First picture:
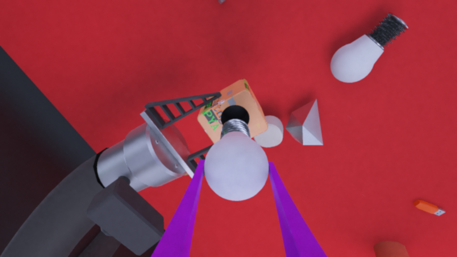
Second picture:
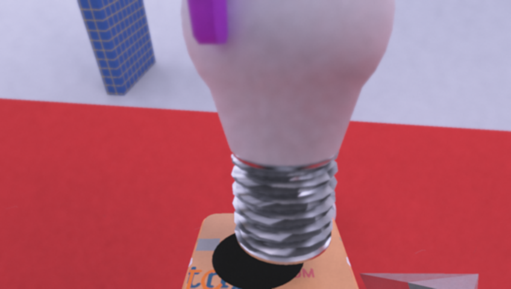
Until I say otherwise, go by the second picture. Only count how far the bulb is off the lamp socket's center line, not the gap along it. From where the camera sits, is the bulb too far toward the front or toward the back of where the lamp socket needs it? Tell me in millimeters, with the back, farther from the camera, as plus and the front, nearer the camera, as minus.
-4.0 mm
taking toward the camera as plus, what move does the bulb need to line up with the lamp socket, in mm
-4.0 mm
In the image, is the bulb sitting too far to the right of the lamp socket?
Yes
